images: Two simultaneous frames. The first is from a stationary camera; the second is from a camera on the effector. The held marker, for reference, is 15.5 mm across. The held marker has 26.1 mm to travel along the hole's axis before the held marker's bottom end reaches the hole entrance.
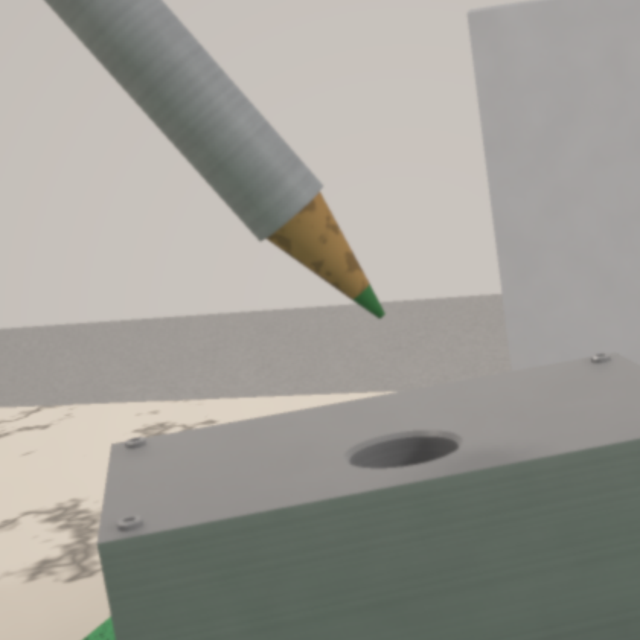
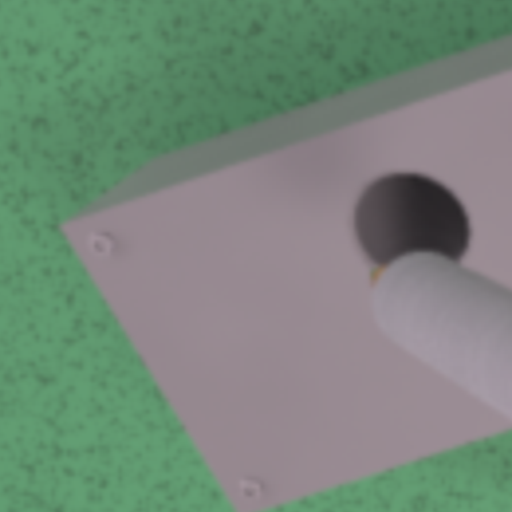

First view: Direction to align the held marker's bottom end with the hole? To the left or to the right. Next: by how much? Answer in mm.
right, 0.3 mm

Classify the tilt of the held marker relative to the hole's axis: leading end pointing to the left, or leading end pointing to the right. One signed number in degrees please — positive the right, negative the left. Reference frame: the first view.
33

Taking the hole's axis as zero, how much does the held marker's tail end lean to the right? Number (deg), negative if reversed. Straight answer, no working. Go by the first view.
-33

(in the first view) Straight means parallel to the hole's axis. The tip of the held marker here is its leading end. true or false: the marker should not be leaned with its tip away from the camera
true

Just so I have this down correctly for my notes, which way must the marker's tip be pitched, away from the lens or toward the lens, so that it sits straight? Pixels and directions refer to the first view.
Toward

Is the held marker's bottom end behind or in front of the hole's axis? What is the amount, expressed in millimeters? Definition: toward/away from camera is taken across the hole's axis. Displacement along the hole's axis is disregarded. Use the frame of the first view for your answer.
in front, 0.8 mm
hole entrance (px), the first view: (403, 448)
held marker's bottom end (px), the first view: (382, 316)
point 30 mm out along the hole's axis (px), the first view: (381, 294)
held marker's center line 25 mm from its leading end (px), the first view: (293, 215)
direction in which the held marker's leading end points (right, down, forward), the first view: [0.65, 0.74, 0.20]
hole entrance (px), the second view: (411, 228)
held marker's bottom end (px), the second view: (374, 273)
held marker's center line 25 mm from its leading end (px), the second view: (421, 299)
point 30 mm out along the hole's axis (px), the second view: (368, 286)
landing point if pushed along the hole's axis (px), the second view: (411, 224)
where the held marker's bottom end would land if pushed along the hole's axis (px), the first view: (401, 450)
